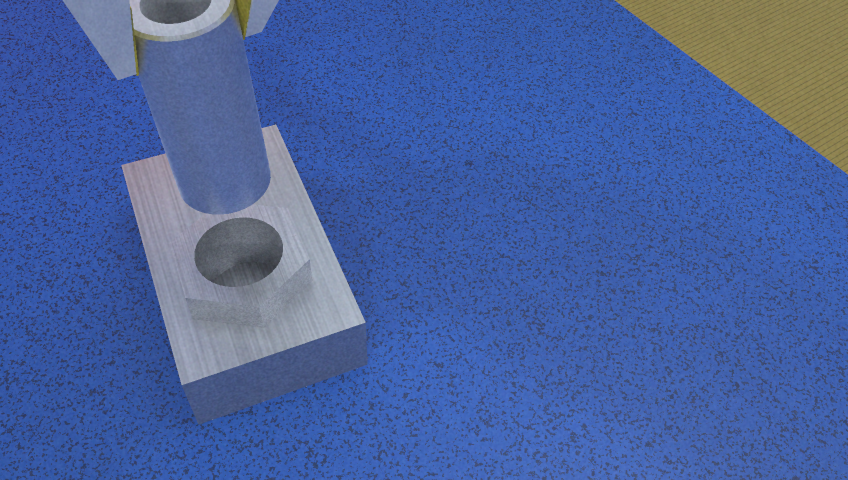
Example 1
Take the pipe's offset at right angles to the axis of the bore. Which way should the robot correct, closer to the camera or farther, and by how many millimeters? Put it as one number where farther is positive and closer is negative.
-6 mm

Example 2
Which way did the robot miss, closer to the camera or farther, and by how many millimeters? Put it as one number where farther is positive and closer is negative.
+6 mm
